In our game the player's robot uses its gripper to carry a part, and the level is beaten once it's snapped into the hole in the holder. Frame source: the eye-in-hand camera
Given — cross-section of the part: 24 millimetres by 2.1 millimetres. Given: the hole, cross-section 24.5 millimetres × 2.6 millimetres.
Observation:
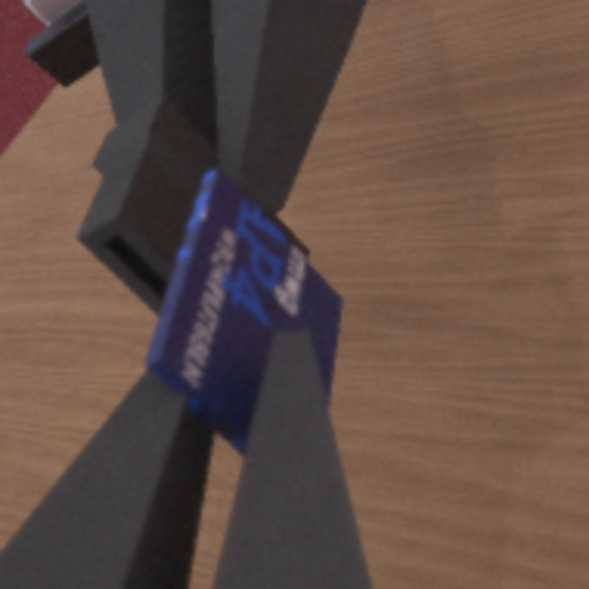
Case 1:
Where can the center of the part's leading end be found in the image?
(276, 238)
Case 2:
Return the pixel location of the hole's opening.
(177, 303)
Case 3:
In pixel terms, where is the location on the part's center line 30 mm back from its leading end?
(236, 422)
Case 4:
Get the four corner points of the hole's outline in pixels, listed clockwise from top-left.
(102, 243), (118, 234), (247, 359), (231, 367)
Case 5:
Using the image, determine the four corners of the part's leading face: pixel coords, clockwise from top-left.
(205, 173), (219, 165), (343, 298), (329, 305)
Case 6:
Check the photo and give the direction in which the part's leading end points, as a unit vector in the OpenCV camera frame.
[0.02, -0.49, 0.87]
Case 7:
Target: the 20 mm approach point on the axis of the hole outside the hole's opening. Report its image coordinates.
(140, 421)
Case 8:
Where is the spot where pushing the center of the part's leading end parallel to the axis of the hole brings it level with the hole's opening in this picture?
(277, 234)
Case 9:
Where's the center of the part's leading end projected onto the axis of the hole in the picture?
(175, 307)
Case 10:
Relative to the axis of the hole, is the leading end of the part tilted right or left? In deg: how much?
0°
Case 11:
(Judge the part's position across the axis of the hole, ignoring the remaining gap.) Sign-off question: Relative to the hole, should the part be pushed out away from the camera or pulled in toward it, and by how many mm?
Out away from the camera, 14 mm
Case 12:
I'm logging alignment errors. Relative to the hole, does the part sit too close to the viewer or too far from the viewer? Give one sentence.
It sits too close to the viewer.
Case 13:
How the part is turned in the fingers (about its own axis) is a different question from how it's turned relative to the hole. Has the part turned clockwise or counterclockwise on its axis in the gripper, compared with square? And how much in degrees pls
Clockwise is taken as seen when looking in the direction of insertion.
counterclockwise, 31°
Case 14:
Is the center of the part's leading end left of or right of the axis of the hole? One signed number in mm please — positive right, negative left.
10
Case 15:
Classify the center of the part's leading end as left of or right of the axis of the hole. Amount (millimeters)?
right, 10 mm
